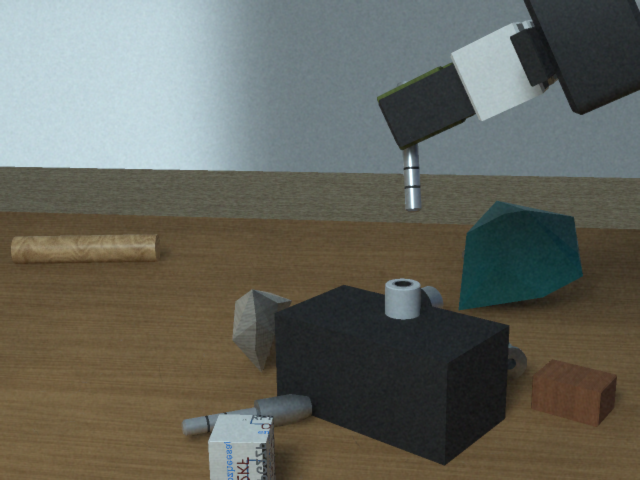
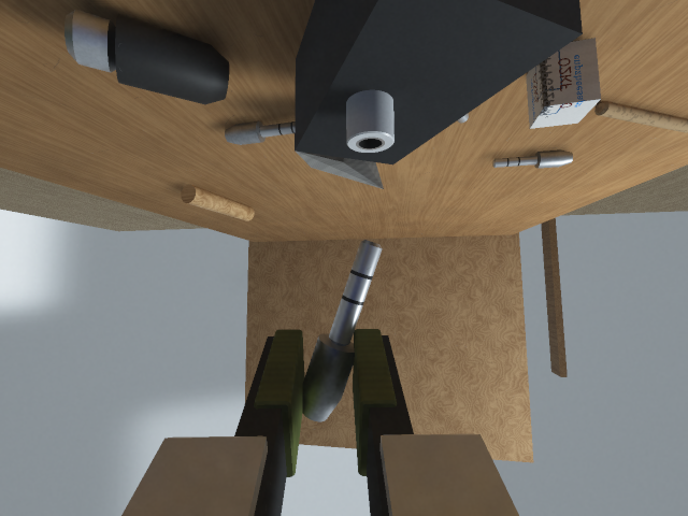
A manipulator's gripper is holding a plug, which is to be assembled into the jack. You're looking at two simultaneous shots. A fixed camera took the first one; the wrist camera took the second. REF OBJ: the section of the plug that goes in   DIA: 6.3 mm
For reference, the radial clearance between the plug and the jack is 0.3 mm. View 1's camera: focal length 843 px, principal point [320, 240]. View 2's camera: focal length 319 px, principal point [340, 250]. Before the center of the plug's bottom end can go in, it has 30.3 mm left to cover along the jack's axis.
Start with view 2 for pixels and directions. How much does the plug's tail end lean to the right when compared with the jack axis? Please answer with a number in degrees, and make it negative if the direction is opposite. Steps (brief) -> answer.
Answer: Leading end at [372, 242]
50 mm back along its center line: [316, 408]
If it were straight, that would be at [375, 431]
The difference has a component of 60.8 px to the left
At about 3.64 px/mm, that's 60.8 / 3.64 = 16.7 mm
Its tail end leans asin(16.7 / 50) = 20° that way, so its leading end points to the right
=> -20

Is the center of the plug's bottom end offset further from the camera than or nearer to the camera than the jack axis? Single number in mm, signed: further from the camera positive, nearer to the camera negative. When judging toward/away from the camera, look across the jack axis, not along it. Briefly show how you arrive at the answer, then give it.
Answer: View 2: leading end at [372, 242], jack at [370, 143]
View 1: leading end at [413, 211], jack at [402, 283]
Let g be the gap along the axis, d the offset away from view 2's camera, and s the offset to the right in view 2
s ≈ 0.2 mm
In view 2 it looks 26.0 mm out along the axis: 0.91 g + 0.41 d = 26.0
In view 1 it looks 3.9 mm across the axis (right is positive): -0.99 d - 0.14 s = 3.9
Solving: g = 30.4 mm, d = -4.0 mm
=> -4.0

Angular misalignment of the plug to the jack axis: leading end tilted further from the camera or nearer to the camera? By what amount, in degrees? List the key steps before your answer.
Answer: If it were straight, the plug would be seen about 83° from end-on
It's seen about 89° from end-on
Its tail end leans 89 - 83 = 6° further from the camera, so its leading end points nearer to the camera
=> 6 degrees nearer

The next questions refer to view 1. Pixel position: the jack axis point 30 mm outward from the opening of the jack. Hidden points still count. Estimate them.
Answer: [403, 211]

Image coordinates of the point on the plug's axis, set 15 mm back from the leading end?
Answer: [411, 174]

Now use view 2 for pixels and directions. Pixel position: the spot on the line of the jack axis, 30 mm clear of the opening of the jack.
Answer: [371, 242]

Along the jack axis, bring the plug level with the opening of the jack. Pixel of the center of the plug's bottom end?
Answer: [370, 137]

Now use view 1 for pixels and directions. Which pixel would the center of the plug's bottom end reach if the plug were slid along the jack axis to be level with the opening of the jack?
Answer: [412, 284]
